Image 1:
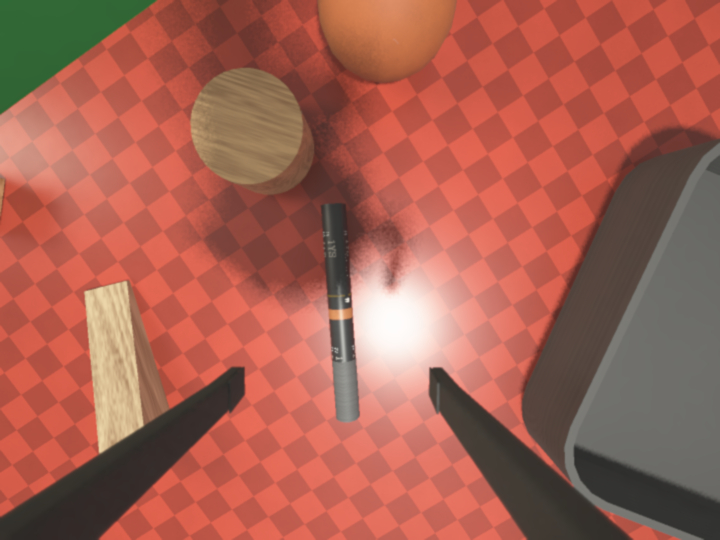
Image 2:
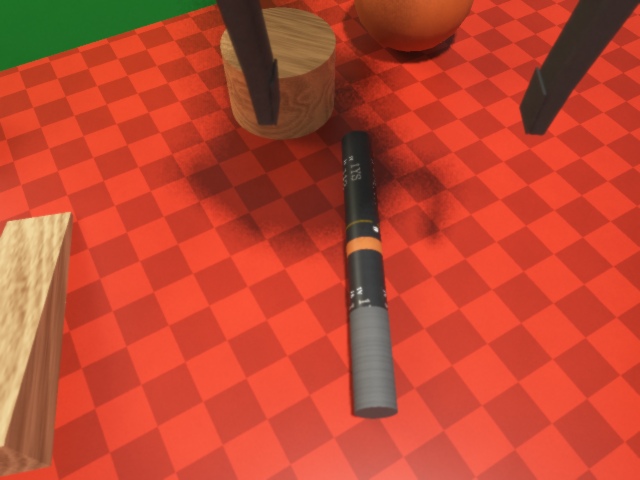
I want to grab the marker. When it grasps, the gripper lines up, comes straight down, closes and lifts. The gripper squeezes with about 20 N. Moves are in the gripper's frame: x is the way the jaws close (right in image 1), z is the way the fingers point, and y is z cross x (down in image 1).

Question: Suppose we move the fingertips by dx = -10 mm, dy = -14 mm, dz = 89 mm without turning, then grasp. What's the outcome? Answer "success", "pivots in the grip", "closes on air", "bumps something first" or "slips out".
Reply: success

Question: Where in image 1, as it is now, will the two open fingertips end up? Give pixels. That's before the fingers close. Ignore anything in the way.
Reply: (276, 302) and (386, 302)

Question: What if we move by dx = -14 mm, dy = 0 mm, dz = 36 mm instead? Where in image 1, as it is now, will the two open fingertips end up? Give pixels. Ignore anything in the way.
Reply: (243, 350) and (387, 350)

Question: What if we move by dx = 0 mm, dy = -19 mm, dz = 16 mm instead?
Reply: (257, 321) and (422, 322)

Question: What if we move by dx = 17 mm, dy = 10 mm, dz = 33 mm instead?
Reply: (304, 371) and (449, 372)

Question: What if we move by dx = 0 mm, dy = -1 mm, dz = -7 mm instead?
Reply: (238, 385) and (432, 386)

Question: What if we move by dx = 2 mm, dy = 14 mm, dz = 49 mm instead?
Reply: (280, 368) and (413, 369)

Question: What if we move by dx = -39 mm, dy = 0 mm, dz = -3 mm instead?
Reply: (141, 382) and (327, 383)

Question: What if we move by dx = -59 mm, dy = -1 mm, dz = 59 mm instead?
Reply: (179, 335) and (305, 335)

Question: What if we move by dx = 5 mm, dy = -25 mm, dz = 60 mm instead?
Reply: (289, 293) and (416, 293)
